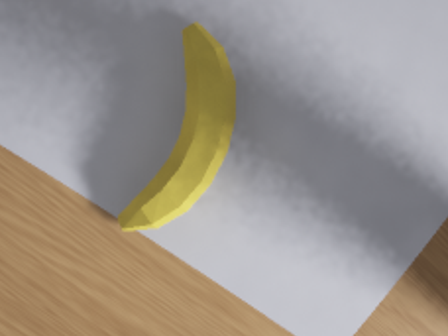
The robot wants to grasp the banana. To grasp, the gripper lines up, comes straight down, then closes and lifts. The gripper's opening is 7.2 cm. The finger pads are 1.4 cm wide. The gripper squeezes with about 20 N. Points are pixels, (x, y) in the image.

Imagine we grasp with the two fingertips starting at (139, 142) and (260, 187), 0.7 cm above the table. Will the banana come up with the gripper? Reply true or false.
true
